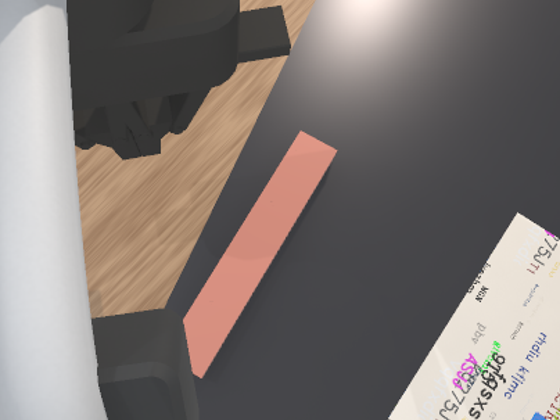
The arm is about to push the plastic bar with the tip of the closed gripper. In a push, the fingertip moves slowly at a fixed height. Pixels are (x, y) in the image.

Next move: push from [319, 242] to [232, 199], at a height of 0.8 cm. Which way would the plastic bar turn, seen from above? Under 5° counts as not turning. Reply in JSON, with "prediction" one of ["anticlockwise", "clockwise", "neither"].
{"prediction": "anticlockwise"}

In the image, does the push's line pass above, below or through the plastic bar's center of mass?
Above it

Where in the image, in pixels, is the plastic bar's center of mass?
[253, 250]
